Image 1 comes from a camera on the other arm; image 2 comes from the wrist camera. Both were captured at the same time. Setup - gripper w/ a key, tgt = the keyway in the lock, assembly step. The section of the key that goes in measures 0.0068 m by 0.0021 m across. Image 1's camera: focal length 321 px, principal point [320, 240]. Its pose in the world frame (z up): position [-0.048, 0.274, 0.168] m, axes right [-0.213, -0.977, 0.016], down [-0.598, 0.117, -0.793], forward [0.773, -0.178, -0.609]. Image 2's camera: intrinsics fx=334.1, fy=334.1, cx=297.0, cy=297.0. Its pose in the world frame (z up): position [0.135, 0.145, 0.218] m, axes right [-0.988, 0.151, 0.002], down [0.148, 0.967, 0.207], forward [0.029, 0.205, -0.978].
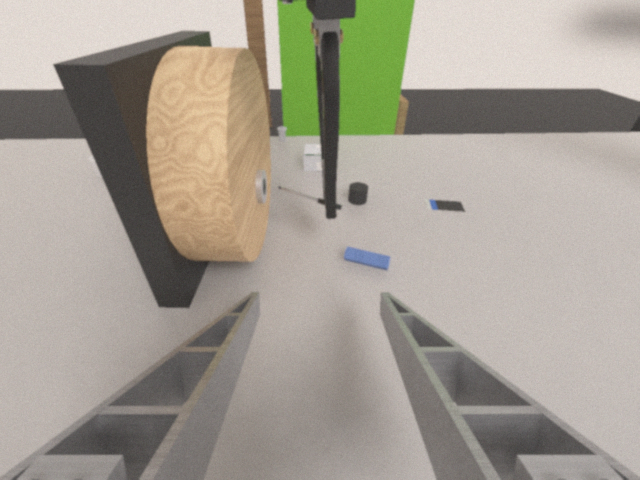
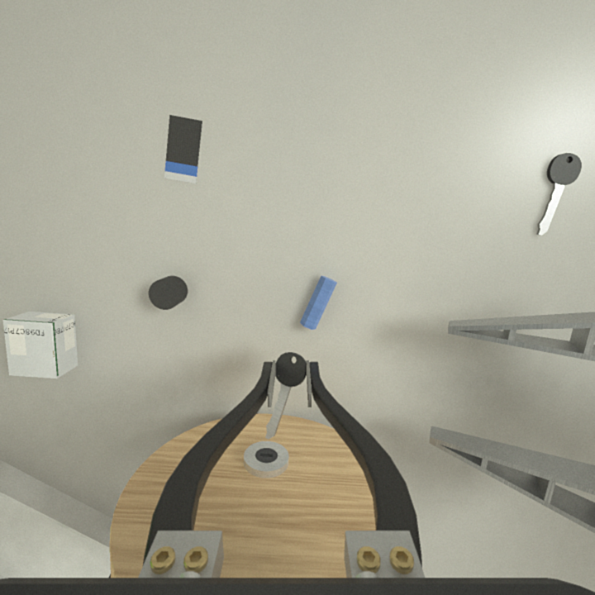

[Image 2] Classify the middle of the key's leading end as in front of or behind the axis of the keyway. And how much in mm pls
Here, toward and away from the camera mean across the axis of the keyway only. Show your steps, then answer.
Image 2: tip at [267, 438], keyway at [266, 455]
Image 1: tip at [278, 187], keyway at [264, 186]
Let g be the gap along the axis, d the offset away from image 2's camera, and s the offset to the right in image 2
s ≈ 0.0 mm
In image 2 it looks 8.6 mm out along the axis: 0.79 g + 0.61 d = 8.6
In image 1 it looks 0.0 mm across the axis (down is positive): 0.86 d + 0.51 s = 0.0
Solving: g = 10.9 mm, d = 0.0 mm
Answer: 0.0 mm

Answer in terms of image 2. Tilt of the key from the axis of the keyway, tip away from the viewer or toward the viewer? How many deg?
Toward, 11°

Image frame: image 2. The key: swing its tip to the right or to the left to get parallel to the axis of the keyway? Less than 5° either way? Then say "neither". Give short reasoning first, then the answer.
Tip at [267, 438]
30 mm back along its center line: [284, 387]
If it were straight, that would be at [270, 388]
The difference has a component of 13.9 px to the right
At about 1.83 px/mm, that's 13.9 / 1.83 = 7.6 mm
Its back end leans asin(7.6 / 30) = 15° that way, so its tip points to the left
Answer: Right
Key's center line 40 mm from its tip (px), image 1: [329, 203]
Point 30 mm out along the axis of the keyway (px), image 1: [304, 187]
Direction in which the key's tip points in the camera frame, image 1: [-0.94, -0.32, 0.08]
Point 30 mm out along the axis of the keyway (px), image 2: [269, 406]
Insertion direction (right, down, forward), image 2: [-0.08, 0.98, 0.21]
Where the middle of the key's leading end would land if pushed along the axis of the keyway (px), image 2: [266, 455]
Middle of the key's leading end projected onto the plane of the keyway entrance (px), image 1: [264, 186]

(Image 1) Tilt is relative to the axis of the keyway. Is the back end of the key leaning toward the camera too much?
Yes

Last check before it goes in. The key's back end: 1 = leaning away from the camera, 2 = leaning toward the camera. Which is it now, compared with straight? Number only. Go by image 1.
2
